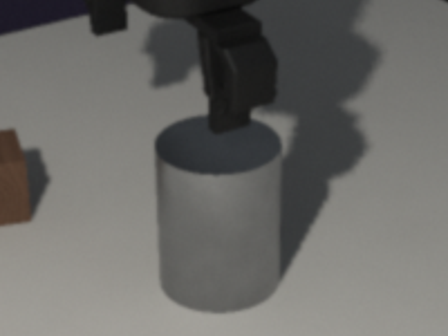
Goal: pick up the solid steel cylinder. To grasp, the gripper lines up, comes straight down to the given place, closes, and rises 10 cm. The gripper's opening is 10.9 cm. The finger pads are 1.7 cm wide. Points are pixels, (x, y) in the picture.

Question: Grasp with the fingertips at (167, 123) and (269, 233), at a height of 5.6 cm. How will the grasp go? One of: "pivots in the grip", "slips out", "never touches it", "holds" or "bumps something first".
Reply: holds
